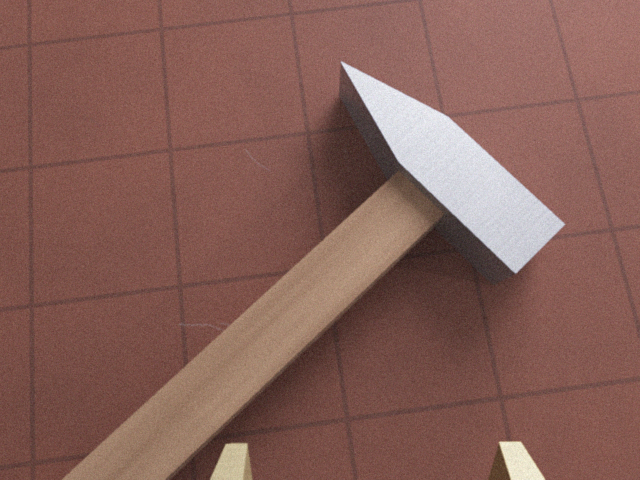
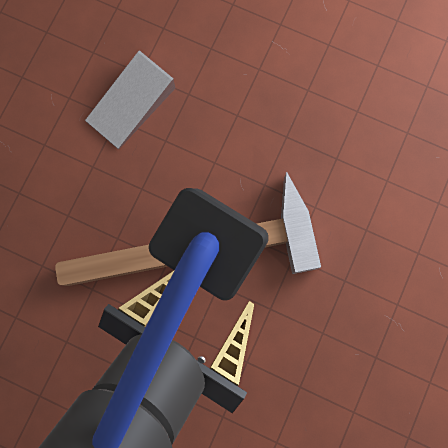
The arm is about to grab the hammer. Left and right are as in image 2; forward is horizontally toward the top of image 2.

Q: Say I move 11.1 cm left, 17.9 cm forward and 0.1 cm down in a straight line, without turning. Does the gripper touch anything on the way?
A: No
